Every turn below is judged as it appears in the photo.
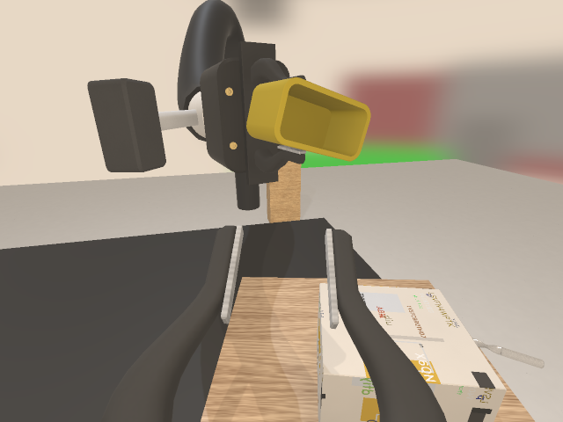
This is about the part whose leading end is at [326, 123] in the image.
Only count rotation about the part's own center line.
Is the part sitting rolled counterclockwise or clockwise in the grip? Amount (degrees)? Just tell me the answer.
16 deg clockwise
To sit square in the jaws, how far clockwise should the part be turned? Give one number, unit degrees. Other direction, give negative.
-16
